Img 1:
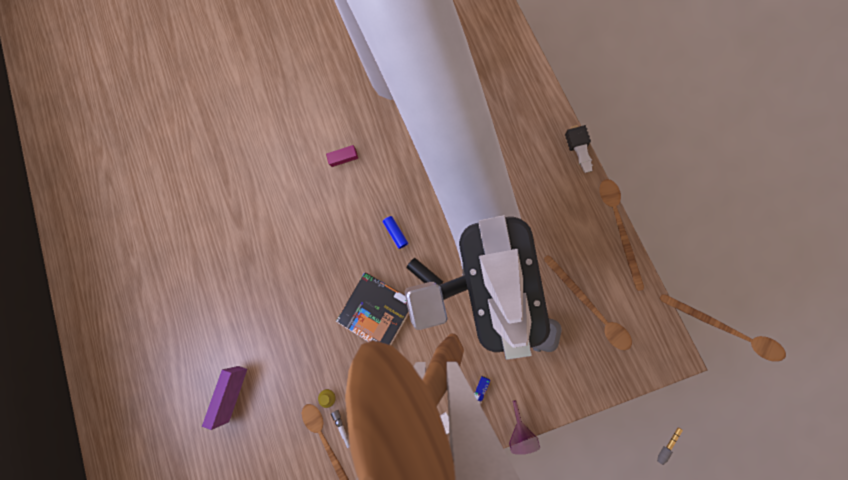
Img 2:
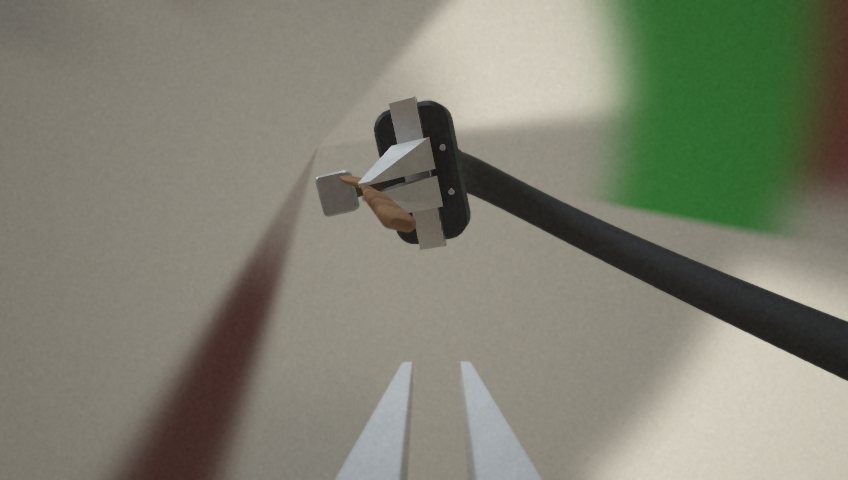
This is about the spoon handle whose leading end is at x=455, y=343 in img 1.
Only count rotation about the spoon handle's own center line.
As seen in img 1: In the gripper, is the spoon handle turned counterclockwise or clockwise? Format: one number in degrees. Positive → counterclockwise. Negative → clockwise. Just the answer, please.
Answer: 26
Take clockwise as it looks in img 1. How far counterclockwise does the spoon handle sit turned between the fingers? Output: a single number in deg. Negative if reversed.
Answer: 26
